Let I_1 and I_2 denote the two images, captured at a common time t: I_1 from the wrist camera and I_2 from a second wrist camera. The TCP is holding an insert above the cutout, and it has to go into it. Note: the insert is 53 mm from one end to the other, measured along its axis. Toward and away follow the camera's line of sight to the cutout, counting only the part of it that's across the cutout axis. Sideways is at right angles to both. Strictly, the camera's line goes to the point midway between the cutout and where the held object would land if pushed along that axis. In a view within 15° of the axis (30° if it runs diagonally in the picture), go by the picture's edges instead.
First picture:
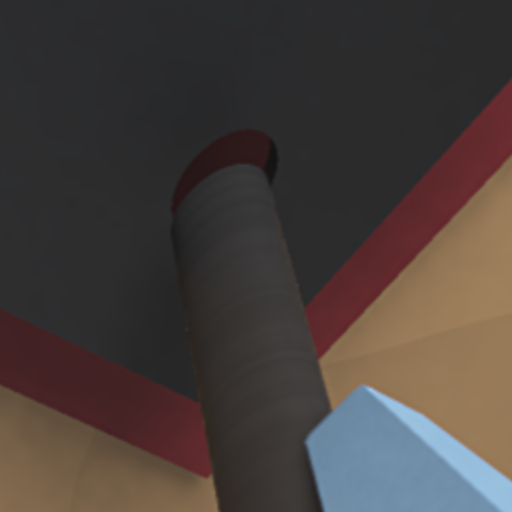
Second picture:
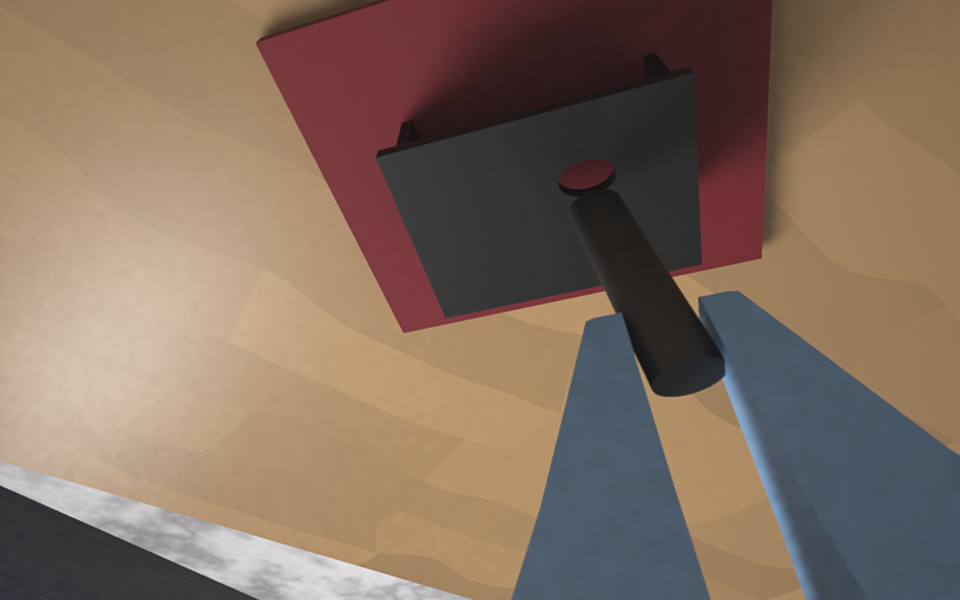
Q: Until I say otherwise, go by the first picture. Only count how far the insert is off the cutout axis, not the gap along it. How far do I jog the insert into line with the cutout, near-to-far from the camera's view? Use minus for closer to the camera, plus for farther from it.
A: +2 mm
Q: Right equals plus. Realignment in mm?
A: 1 mm
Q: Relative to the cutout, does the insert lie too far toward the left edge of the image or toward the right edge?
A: It lies too far toward the left edge.
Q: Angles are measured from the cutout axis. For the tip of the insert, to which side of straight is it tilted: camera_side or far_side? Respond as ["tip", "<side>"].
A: ["tip", "camera_side"]
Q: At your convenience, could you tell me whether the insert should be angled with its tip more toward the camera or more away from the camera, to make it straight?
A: Away
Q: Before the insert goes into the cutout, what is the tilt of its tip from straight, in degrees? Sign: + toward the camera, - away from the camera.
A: +4°
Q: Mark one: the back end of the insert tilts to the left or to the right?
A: left
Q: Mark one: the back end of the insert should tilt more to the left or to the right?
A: right
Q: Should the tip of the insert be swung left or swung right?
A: It should be swung left.
